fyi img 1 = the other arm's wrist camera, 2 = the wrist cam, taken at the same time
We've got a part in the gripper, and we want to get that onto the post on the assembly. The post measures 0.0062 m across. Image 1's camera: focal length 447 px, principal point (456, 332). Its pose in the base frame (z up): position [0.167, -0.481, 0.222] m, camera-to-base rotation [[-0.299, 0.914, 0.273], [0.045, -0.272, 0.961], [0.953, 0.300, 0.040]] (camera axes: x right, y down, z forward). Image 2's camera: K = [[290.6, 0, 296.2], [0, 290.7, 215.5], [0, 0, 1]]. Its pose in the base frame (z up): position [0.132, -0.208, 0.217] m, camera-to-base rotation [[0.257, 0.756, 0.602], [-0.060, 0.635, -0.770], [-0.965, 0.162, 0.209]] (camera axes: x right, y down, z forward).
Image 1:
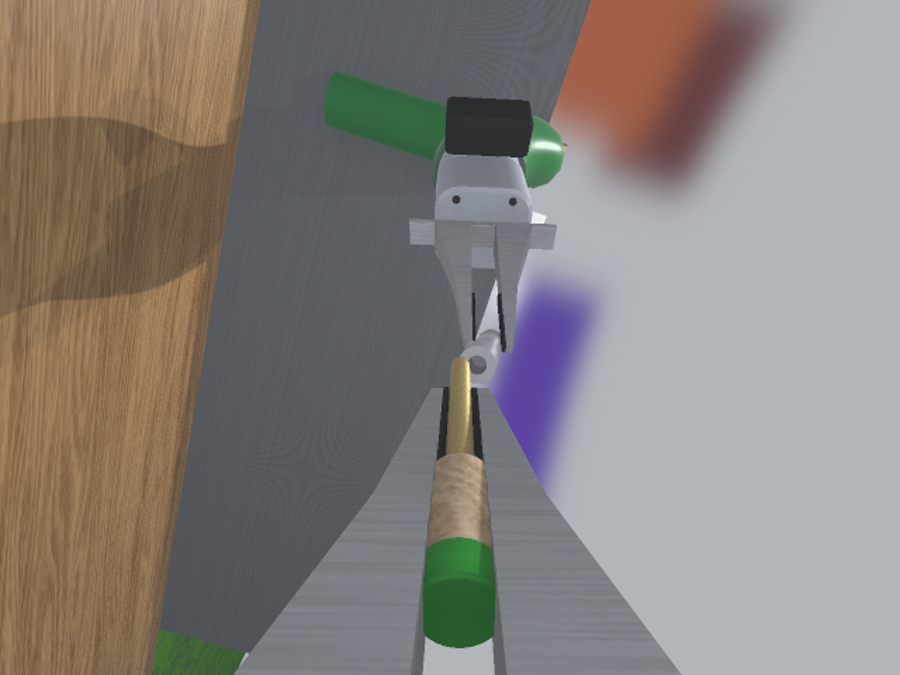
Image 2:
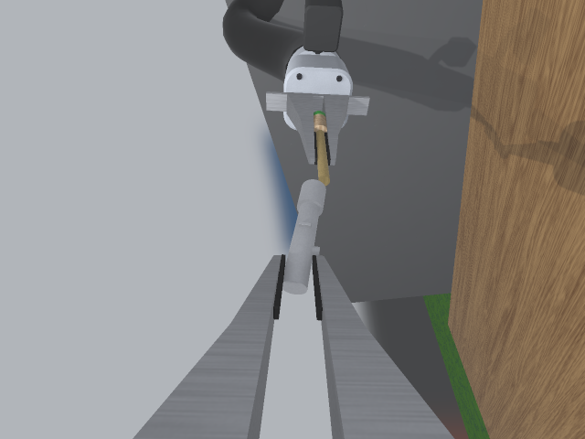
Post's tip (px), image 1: (460, 365)
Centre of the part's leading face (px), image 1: (477, 364)
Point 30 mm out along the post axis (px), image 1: (460, 338)
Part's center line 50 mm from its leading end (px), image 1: (488, 343)
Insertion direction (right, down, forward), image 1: [-0.01, 0.28, -0.96]
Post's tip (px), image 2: (324, 181)
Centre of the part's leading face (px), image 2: (313, 188)
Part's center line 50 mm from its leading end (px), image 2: (297, 268)
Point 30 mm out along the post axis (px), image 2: (327, 215)
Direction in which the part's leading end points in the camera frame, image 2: [0.17, -0.73, 0.66]
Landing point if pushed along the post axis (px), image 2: (313, 183)
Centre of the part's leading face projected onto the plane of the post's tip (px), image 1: (477, 370)
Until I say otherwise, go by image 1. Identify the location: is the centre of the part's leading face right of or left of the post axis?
Right
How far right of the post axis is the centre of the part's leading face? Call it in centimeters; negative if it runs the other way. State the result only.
+0.56
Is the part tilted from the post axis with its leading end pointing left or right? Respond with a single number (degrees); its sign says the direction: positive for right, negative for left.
-8
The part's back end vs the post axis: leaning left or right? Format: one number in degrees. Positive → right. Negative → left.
+8
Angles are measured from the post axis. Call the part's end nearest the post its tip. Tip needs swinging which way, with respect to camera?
Away from the camera.
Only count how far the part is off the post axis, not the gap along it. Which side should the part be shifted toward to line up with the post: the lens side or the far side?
the lens side
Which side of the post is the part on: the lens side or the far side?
the far side
